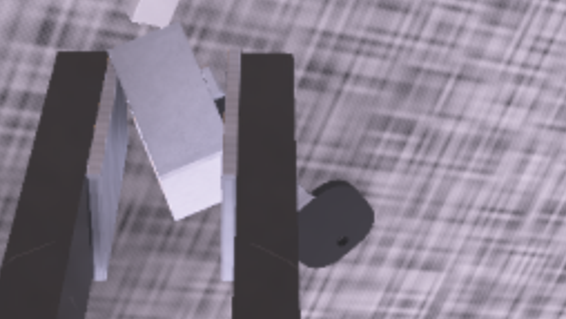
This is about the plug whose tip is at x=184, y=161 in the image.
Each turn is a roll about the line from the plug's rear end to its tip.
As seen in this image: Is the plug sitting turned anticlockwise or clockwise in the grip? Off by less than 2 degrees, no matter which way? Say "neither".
anticlockwise

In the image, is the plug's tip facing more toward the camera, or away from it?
away

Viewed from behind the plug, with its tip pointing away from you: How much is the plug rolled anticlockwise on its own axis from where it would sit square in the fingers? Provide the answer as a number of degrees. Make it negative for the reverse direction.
24
